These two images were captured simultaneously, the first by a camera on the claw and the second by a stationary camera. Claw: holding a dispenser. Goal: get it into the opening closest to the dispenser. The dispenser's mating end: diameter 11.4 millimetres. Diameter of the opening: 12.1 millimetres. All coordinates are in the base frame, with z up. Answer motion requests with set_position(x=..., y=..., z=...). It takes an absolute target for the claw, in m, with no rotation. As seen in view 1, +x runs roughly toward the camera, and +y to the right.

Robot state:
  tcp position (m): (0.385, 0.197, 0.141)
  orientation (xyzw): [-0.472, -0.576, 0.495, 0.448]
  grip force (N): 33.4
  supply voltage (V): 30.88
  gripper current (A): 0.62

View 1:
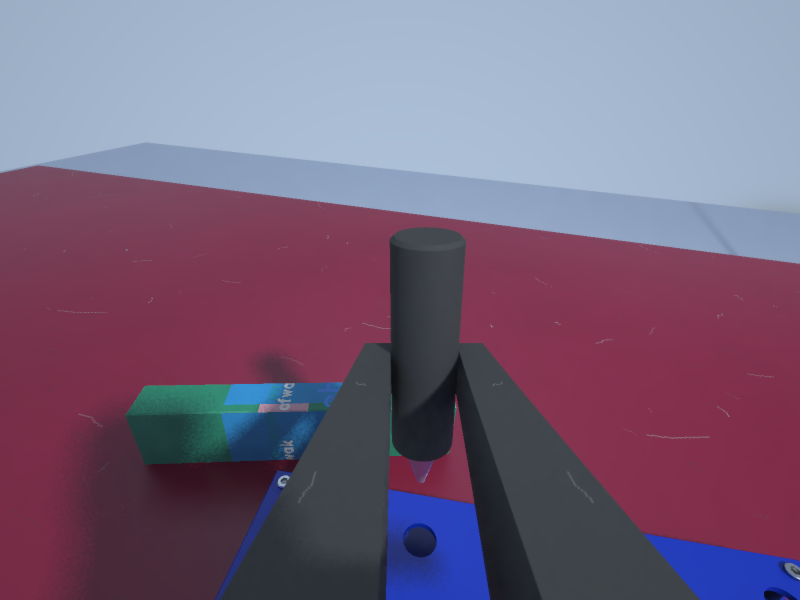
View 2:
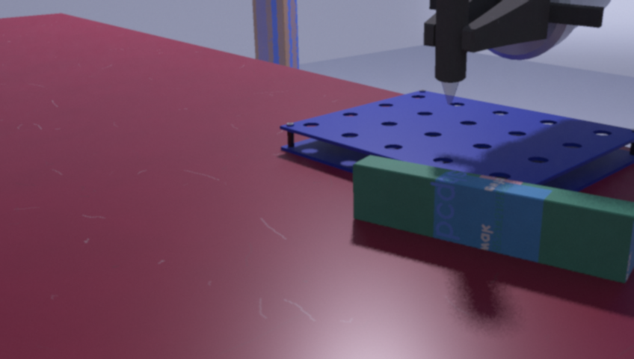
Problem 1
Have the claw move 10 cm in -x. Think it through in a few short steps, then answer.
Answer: Now at (0.385, 0.197, 0.141)
Move by (-0.100, 0.000, 0.000)
x: 0.385 - 0.100 = 0.285
y: 0.197 + 0.000 = 0.197
z: 0.141 + 0.000 = 0.141
So: set_position(x=0.285, y=0.197, z=0.141)
